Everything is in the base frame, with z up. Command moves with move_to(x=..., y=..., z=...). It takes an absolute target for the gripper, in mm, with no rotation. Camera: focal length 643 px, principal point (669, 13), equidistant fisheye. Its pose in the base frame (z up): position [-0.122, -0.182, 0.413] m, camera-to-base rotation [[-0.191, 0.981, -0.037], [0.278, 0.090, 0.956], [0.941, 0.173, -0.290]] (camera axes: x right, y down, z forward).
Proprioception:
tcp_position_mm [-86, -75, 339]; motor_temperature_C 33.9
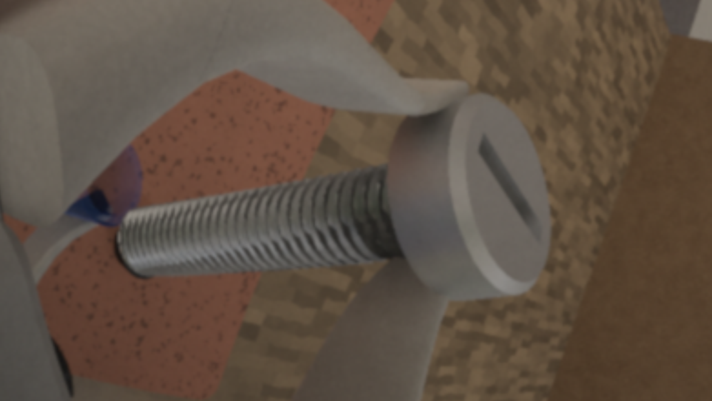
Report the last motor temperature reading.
33.9 C

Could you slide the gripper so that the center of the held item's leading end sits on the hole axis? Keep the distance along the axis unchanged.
move_to(x=-101, y=-73, z=335)
